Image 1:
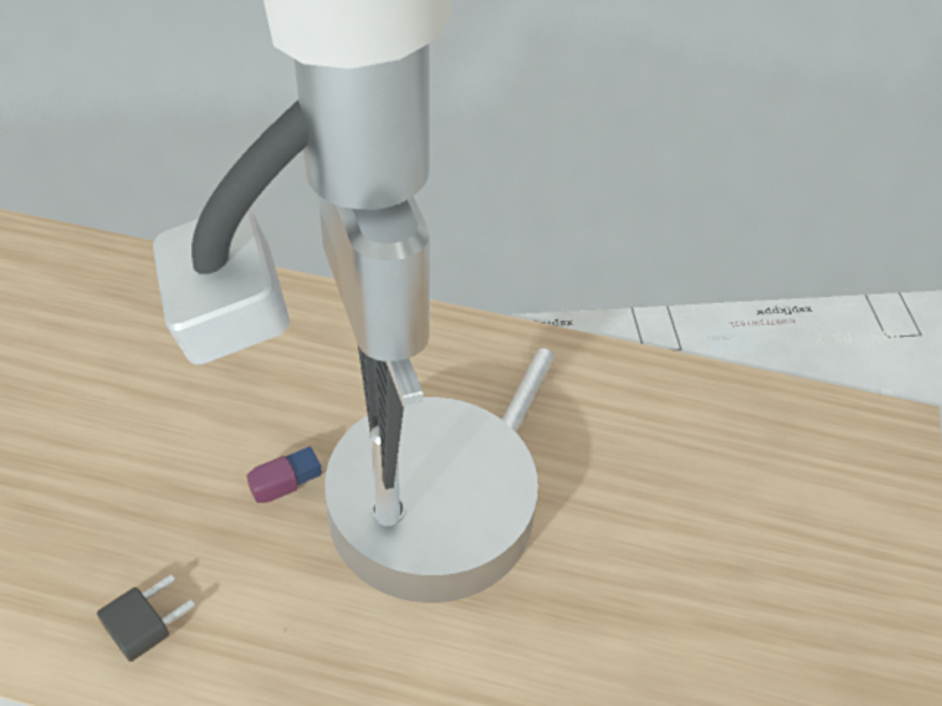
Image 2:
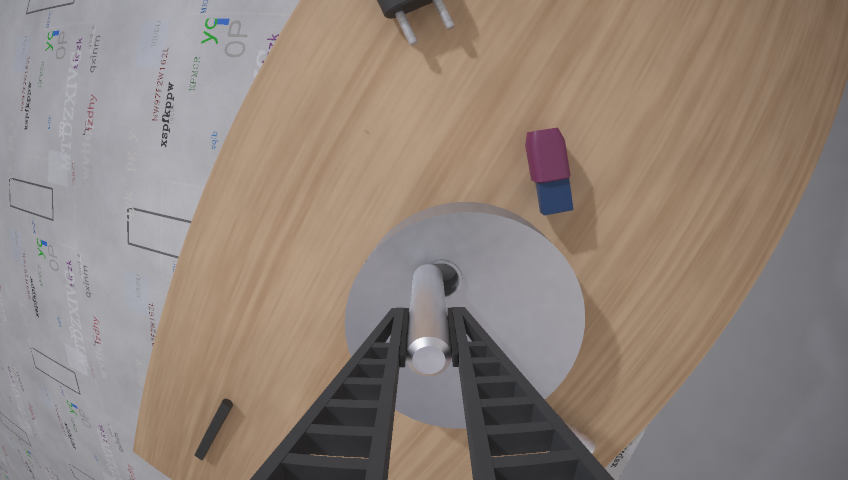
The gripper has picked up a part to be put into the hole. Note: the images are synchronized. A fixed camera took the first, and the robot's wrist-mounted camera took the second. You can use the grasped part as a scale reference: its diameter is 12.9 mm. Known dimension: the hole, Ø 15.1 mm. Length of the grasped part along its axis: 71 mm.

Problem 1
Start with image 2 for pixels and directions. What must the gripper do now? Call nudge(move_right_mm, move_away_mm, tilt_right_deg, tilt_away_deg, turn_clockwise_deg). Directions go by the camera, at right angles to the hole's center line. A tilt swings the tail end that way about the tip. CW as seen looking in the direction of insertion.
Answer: nudge(6.0, 1.3, -3, 0, 0)
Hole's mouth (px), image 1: (388, 508)
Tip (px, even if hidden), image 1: (388, 517)
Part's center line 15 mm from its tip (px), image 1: (387, 500)
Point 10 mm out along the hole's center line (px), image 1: (388, 497)
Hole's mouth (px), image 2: (441, 280)
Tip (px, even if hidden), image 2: (427, 277)
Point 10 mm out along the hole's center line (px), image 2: (441, 288)
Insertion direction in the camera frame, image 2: [0.06, -0.24, 0.97]
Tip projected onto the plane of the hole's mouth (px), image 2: (427, 276)
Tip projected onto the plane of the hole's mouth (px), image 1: (388, 518)
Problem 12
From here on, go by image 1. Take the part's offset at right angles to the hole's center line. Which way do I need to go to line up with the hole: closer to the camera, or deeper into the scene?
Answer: Deeper into the scene.
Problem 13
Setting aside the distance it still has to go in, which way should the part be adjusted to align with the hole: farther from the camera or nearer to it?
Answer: Farther
